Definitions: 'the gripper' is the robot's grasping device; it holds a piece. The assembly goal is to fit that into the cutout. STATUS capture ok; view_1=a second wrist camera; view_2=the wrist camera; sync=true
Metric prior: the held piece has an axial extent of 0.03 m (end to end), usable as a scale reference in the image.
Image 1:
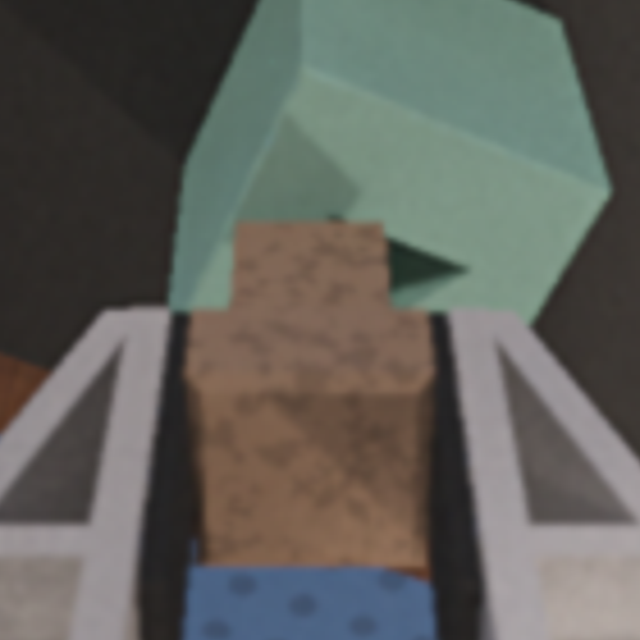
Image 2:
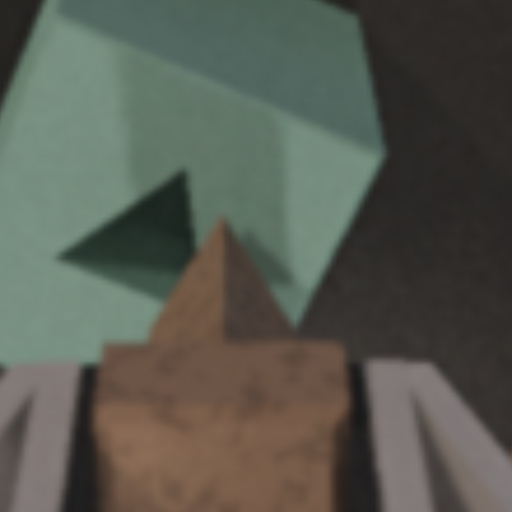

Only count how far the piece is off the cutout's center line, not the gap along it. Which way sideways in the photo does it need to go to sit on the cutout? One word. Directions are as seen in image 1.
right

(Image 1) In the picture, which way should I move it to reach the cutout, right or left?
right

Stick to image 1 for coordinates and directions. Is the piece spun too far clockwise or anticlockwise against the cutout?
anticlockwise

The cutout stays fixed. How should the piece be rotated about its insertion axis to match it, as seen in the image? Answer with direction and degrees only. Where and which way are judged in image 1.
clockwise 24.0 degrees

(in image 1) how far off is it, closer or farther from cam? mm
closer, 3.0 mm

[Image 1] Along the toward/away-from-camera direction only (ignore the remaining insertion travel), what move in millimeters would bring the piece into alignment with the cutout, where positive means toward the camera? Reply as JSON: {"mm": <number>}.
{"mm": -3.0}

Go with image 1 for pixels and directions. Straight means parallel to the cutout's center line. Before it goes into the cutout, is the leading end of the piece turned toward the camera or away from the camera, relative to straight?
away

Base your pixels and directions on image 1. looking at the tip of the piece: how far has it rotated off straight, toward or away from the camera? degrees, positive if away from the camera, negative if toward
+2.0°
